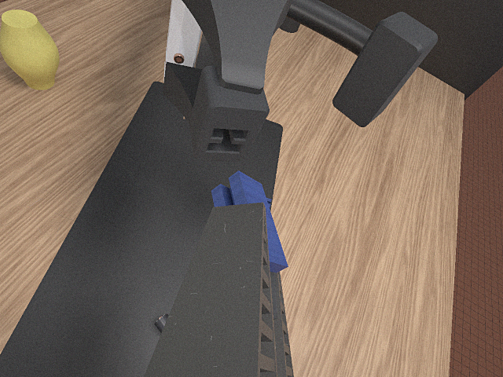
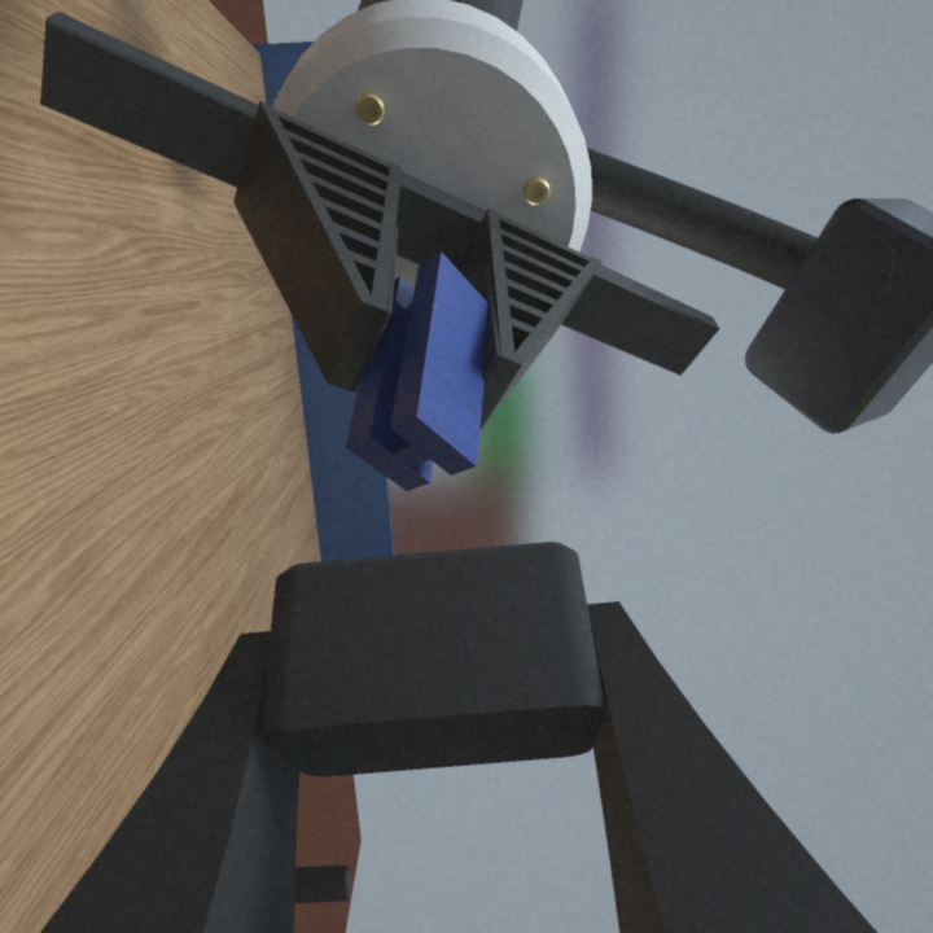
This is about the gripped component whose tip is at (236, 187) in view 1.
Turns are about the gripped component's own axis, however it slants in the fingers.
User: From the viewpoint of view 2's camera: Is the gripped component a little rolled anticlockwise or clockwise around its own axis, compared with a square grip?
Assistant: clockwise
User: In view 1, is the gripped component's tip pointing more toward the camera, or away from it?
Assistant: away
